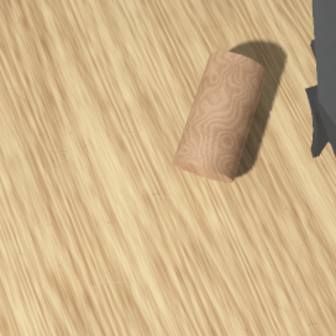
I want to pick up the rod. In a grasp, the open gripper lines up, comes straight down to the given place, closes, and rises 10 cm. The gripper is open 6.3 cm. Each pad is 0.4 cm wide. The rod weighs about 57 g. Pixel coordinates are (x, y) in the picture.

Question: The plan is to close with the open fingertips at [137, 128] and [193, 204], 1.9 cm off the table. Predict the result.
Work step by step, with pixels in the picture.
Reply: Way in: clear.
Between the pads: nothing. They close 0.3 cm to the side of it.
Answer: The fingers miss it, and close on air.
